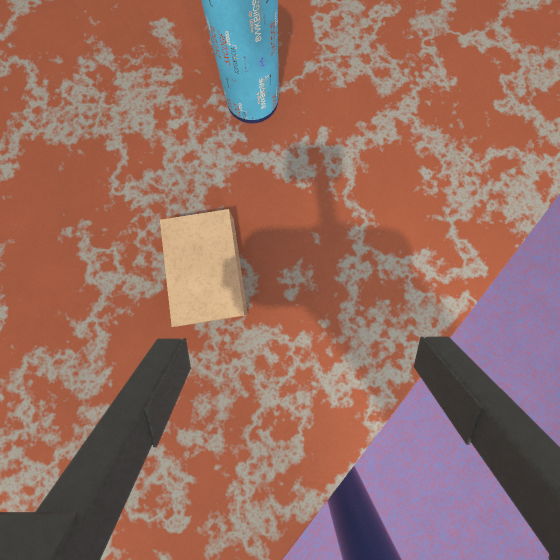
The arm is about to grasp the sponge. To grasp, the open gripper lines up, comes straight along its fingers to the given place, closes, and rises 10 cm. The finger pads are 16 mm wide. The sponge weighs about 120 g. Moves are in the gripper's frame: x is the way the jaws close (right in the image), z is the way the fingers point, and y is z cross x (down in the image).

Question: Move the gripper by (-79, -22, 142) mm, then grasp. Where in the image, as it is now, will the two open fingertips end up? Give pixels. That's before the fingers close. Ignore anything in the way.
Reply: (143, 230) and (254, 229)

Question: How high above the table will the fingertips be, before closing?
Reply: 23 mm

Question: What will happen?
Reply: It's held firmly, and lifts cleanly.

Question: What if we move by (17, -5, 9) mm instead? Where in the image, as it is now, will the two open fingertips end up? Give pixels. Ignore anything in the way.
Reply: (232, 329) and (448, 328)

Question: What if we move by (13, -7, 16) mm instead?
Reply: (224, 319) and (431, 318)

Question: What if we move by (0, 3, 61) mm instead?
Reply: (218, 296) and (370, 295)

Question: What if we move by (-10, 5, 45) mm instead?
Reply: (196, 311) and (361, 310)
